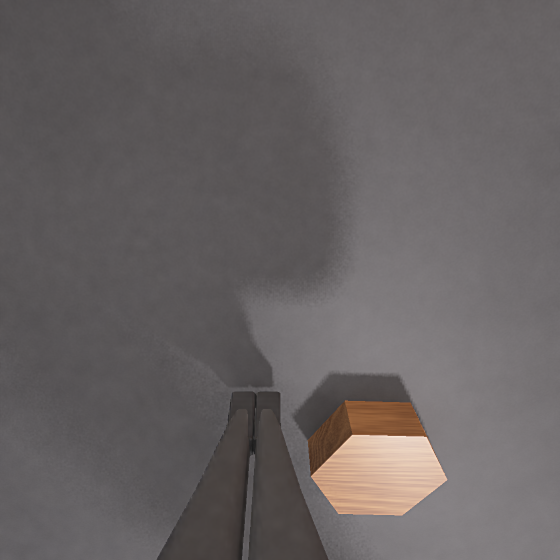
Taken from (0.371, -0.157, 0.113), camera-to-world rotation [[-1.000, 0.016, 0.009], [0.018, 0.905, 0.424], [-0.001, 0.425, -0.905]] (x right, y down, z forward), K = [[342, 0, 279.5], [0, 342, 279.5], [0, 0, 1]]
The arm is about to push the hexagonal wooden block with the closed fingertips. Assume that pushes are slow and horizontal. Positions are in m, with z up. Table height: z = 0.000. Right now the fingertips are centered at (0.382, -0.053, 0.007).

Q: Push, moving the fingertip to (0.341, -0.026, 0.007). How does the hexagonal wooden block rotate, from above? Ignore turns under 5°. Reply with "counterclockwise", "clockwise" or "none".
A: none
